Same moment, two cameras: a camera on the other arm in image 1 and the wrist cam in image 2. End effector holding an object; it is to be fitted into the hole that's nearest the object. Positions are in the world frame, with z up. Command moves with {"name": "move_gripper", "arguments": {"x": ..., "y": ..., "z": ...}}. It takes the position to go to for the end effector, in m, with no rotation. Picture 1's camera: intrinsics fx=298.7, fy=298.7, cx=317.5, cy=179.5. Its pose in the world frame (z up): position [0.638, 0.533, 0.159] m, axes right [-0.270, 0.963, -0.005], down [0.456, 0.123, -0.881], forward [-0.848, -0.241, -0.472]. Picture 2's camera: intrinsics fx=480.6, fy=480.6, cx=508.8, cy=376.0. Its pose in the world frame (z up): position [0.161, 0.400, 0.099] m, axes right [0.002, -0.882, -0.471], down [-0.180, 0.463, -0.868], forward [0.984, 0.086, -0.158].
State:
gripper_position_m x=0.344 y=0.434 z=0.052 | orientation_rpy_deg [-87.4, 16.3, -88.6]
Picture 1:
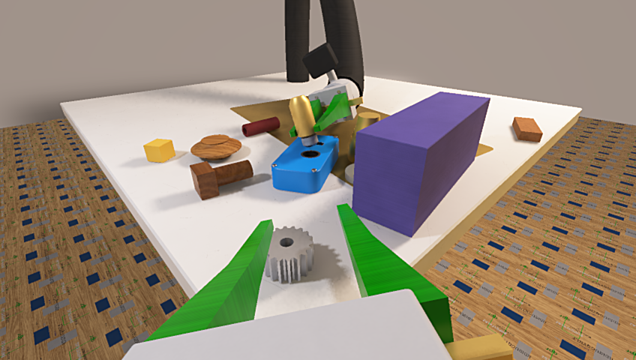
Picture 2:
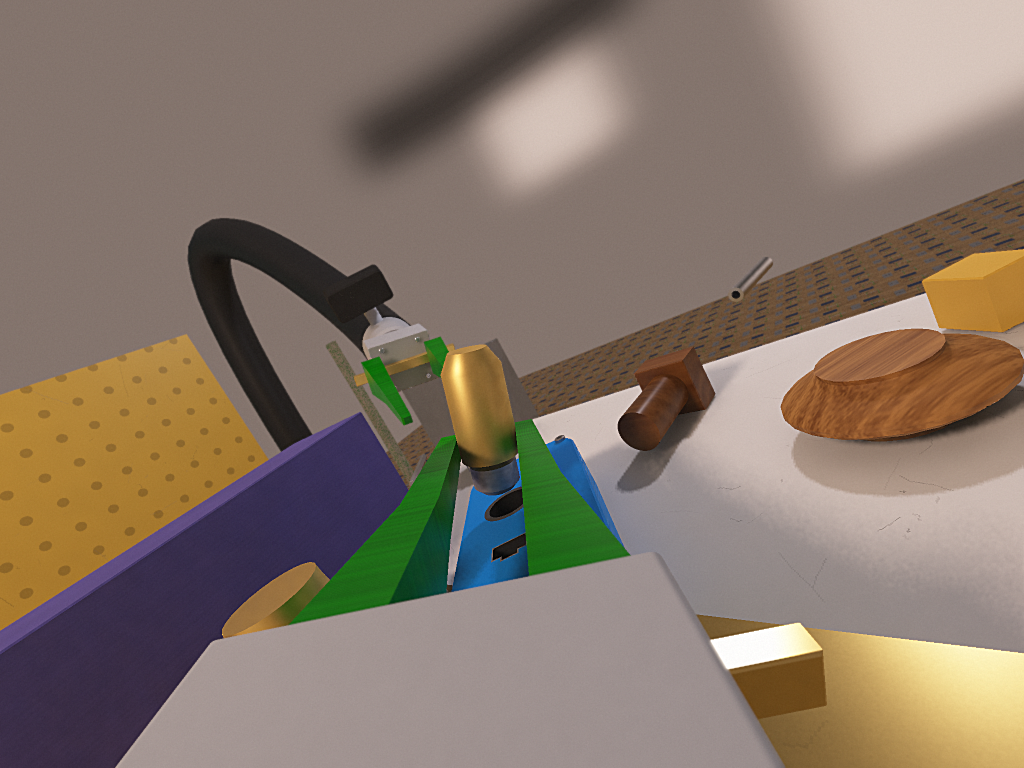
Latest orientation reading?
[-87.4, 16.3, -88.6]
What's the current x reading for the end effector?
0.344
